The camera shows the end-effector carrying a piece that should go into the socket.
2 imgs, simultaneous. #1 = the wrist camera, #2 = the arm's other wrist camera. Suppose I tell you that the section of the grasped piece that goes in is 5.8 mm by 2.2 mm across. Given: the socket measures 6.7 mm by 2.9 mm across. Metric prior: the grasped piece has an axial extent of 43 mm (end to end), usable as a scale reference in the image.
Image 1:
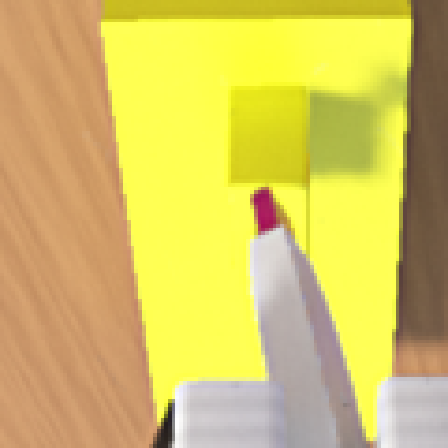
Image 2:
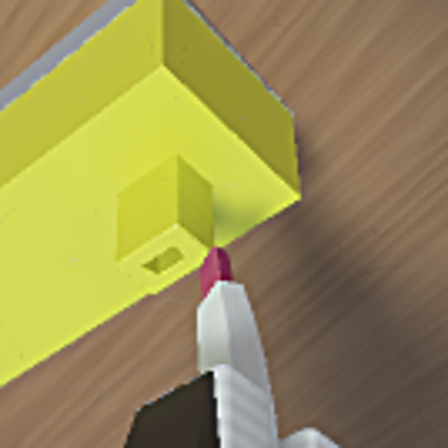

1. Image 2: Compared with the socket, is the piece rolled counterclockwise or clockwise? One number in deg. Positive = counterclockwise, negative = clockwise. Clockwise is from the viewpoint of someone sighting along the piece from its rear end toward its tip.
25
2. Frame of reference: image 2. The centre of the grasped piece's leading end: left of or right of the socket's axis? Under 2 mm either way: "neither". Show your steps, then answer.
Tip at [213, 253], socket at [164, 262]
Gap along the axis ≈ 4.1 mm
Pushed straight in, it lands at [212, 232]
Its miss has a component of 48.0 px right
Scale that way ≈ 6.93 px/mm
Offset = 48.0 / 6.93 = 6.9 mm
Final answer: right
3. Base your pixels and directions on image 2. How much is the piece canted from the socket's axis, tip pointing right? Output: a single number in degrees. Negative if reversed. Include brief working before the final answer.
Tip at [213, 253]
10 mm back along its center line: [222, 311]
If it were straight, that would be at [214, 306]
The difference has a component of 7.7 px right
At about 7.38 px/mm, that's 7.7 / 7.38 = 1.0 mm
Its rear end leans asin(1.0 / 10) = 6° that way, so its tip points left
Final answer: -6
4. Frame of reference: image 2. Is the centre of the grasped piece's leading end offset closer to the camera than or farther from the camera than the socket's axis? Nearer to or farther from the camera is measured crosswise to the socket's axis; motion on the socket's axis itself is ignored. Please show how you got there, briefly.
Image 2: tip at [213, 253], socket at [164, 262]
Image 1: tip at [268, 197], socket at [269, 230]
Let g be the gap along the axis, d the offset away from image 2's camera, and s the offset to the right in image 2
s ≈ 6.9 mm
In image 2 it looks -1.3 mm out along the axis: 0.71 g + 0.7 d - 0.02 s = -1.3
In image 1 it looks 0.0 mm across the axis (right is positive): 0.77 d + 0.64 s = 0.0
Solving: g = 4.0 mm, d = -5.7 mm
Final answer: closer
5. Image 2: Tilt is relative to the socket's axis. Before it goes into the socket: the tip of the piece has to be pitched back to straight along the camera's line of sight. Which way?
Away from the lens
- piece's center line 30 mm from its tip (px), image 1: [325, 439]
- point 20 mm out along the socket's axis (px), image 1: [270, 380]
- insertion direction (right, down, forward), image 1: [-0.03, -0.81, 0.58]
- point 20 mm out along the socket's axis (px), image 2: [164, 368]
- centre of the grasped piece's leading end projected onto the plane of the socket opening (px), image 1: [268, 168]
